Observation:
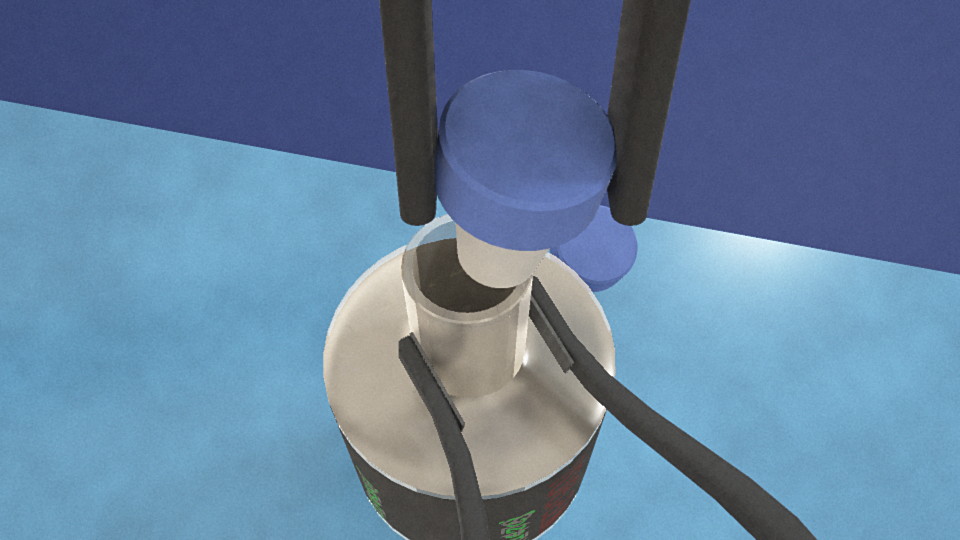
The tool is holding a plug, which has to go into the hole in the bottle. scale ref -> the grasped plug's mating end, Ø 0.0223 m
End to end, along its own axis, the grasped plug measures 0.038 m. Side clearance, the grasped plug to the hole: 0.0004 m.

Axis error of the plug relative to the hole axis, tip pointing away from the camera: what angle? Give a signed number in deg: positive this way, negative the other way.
0

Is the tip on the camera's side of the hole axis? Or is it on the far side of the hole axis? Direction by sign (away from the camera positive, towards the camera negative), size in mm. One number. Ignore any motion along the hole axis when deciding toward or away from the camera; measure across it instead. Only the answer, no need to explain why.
2.1

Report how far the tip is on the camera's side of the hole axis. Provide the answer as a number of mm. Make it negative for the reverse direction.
-2.1

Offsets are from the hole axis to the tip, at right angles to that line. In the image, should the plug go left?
Yes

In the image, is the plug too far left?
No
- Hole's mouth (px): (467, 264)
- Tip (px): (497, 252)
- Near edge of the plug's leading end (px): (498, 288)
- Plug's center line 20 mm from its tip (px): (513, 196)
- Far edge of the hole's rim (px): (467, 219)
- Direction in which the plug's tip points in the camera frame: [-0.13, 0.52, 0.85]
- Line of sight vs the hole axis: 32 degrees
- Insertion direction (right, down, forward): [0.00, 0.52, 0.85]
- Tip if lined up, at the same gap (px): (467, 261)
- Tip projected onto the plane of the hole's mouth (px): (497, 256)
